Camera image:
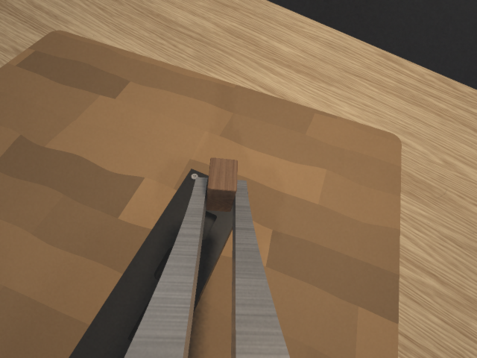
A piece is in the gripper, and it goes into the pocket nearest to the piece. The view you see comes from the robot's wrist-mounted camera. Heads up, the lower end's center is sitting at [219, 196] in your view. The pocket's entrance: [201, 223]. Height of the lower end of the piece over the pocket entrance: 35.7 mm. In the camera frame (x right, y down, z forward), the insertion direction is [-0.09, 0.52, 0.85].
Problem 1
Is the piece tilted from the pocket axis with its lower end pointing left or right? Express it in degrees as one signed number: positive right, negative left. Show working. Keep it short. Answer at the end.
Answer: Lower end at [219, 196]
20 mm back along its center line: [222, 177]
If it were straight, that would be at [220, 176]
The difference has a component of 2.0 px right
At about 2.2 px/mm, that's 2.0 / 2.2 = 0.9 mm
Its back end leans asin(0.9 / 20) = 3° that way, so its lower end points left
Answer: -3

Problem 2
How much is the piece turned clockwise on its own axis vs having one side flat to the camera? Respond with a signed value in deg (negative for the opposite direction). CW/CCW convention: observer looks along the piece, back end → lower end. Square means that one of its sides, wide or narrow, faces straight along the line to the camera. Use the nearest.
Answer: -5

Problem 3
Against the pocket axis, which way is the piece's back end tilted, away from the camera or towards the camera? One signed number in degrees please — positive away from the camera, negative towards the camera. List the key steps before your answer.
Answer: If it were straight, the piece would be seen about 28° from end-on
It's seen about 27° from end-on
Its back end leans 28 - 27 = 1° towards the camera, so its lower end points away from the camera
Answer: -1

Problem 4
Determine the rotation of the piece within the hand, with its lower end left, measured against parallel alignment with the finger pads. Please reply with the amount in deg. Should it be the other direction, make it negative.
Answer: +3

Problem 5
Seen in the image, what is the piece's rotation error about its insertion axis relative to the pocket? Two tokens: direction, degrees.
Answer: anticlockwise 22

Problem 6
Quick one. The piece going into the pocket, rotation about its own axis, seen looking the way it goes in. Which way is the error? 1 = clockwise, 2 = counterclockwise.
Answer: 2

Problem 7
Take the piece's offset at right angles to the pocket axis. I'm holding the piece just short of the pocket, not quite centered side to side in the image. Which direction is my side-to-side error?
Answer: Rightward.

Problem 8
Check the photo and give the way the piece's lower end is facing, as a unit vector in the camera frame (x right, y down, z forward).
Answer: [-0.14, 0.49, 0.86]

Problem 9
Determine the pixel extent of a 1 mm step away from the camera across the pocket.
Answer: 1.5

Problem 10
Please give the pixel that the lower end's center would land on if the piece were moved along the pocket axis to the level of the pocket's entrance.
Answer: [217, 223]

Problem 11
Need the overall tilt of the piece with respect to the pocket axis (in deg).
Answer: 3
